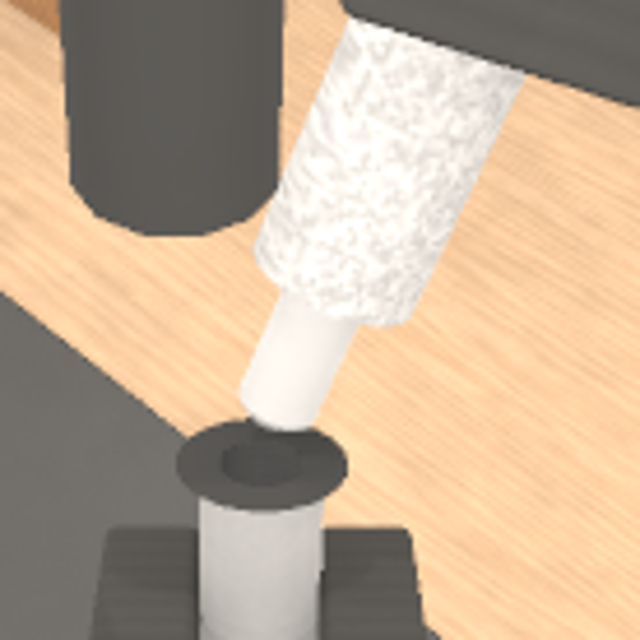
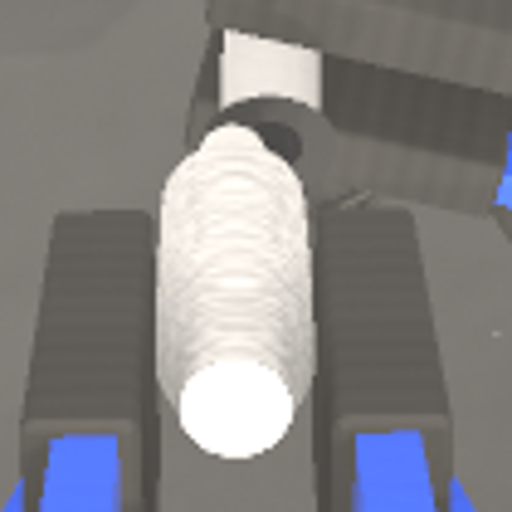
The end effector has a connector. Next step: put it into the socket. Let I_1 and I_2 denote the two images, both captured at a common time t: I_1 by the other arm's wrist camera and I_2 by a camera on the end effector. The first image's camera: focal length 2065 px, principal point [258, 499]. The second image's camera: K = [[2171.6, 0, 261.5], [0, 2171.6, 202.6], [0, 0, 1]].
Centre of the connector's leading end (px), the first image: [272, 415]
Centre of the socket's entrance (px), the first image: [262, 463]
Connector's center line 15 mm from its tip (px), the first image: [357, 225]
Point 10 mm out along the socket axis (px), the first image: [264, 331]
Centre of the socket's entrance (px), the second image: [269, 146]
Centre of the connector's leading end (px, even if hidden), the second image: [232, 151]
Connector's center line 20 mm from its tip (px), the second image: [234, 259]
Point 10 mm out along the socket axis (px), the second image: [268, 231]
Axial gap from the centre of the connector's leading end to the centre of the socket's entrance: 1.8 mm
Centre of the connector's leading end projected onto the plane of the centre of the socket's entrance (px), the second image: [233, 136]
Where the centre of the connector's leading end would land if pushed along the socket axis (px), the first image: [271, 438]
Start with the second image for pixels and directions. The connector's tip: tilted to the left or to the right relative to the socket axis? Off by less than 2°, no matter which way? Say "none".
none
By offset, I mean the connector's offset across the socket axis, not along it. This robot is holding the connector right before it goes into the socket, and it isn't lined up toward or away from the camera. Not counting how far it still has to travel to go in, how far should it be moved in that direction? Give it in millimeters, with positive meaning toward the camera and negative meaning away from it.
-1.0 mm
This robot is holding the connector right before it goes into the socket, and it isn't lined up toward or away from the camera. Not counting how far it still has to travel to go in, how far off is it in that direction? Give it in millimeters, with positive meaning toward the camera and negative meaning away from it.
+1.0 mm
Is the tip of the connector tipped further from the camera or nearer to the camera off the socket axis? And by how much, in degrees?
20° further
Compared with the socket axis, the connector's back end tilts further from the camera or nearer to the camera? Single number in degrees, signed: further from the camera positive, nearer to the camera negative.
-20
